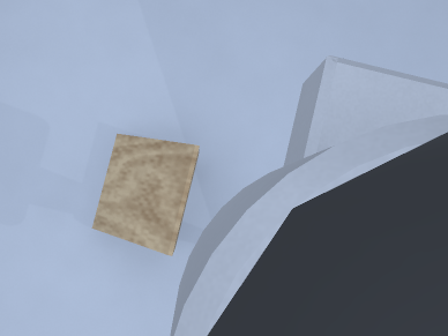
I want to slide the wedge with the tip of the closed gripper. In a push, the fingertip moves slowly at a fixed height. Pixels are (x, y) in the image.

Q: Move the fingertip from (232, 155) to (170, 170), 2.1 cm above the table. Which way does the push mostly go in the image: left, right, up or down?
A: left

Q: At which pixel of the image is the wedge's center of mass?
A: (155, 193)

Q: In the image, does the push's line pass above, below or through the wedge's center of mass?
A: Above it

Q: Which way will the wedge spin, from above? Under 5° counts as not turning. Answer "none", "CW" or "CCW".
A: CCW
